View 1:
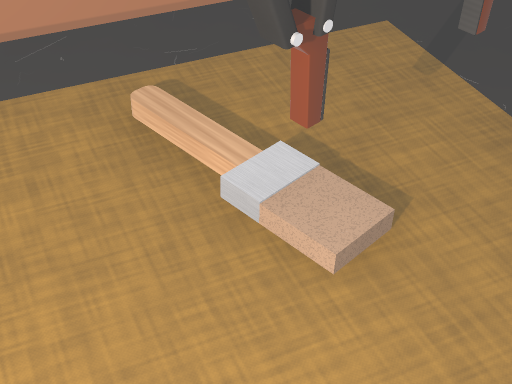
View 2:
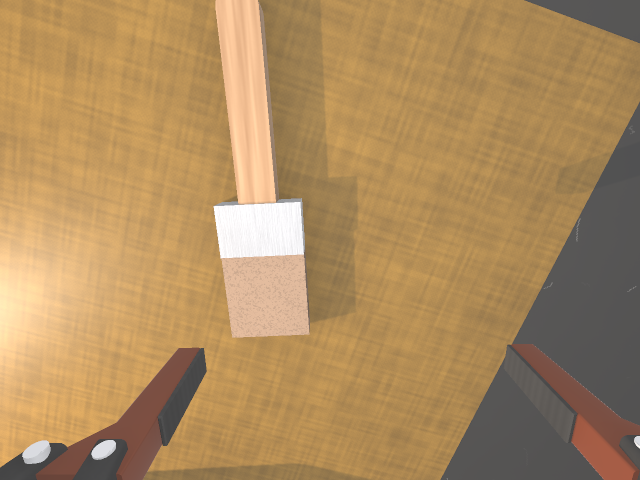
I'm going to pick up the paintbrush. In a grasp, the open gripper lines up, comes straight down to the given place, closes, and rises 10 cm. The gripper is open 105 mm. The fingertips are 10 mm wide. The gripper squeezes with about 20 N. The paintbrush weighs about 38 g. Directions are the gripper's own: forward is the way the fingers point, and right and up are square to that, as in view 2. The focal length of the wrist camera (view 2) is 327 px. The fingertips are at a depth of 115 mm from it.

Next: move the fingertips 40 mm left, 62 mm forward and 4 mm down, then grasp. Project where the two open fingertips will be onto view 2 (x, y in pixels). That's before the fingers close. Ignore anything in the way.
(173, 296) and (367, 294)

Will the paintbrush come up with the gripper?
Yes.
